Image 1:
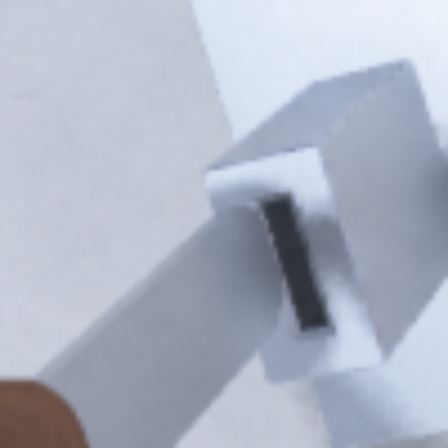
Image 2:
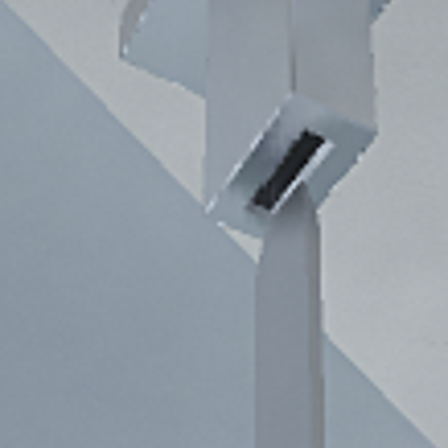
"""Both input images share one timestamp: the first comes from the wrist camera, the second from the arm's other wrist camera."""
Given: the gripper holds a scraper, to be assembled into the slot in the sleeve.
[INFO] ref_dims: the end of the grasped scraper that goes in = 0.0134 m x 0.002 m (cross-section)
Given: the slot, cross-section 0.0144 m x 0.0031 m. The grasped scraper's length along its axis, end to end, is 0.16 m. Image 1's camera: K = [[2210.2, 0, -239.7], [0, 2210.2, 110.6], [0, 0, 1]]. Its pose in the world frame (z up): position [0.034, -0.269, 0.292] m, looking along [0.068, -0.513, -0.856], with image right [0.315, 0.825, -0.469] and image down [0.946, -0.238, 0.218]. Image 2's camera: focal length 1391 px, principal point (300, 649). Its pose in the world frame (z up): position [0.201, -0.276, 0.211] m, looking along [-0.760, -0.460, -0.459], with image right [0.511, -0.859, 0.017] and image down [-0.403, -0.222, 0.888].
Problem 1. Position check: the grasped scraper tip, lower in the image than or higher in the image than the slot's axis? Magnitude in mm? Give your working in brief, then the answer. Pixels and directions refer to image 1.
Tip at (267, 249), slot at (292, 267)
Gap along the axis ≈ 1.8 mm
Pushed straight in, it lands at (272, 245)
Its miss has a component of 19.2 px up in the image
Scale that way ≈ 9.01 px/mm
Offset = 19.2 / 9.01 = 2.1 mm
=> Higher, 2.1 mm
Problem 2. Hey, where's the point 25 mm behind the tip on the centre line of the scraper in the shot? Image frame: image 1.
(197, 320)
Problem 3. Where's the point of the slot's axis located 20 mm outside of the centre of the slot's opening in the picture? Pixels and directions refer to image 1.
(238, 324)
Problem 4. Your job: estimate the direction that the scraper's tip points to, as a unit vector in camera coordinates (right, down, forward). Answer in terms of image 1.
[0.46, -0.22, 0.86]
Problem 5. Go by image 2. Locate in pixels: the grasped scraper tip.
(286, 204)
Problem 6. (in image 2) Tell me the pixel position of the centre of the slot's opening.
(287, 177)
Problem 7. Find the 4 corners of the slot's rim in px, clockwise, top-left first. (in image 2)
(305, 136), (325, 145), (271, 215), (251, 207)
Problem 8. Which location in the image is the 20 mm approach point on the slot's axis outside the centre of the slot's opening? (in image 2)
(289, 292)
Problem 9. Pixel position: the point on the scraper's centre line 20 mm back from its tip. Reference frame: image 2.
(287, 318)
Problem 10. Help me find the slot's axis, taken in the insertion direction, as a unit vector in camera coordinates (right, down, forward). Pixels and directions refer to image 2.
[-0.02, -0.89, 0.46]
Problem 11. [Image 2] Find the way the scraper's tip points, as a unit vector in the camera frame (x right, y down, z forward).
[-0.01, -0.89, 0.46]
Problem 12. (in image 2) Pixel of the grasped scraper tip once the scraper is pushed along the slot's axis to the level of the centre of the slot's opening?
(285, 194)
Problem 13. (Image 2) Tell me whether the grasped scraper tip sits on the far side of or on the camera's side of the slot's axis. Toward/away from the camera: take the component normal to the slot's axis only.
Far side
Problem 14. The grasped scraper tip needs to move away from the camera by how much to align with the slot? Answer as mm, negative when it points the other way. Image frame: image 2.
-3.1
